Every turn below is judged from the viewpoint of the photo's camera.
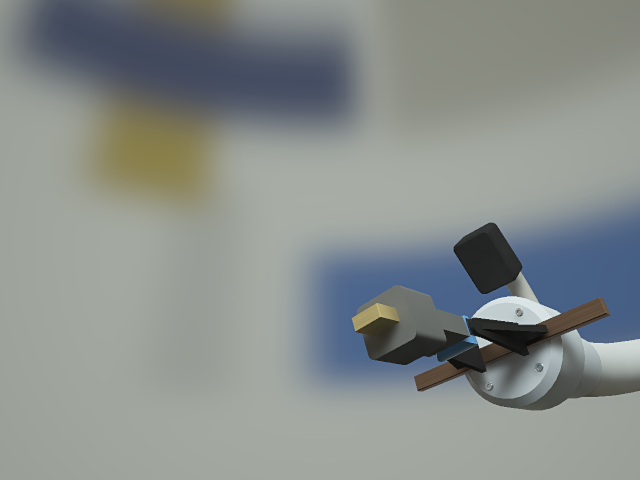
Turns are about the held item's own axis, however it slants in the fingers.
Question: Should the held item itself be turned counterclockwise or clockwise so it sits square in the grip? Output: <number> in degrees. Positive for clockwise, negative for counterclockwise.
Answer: 3.3
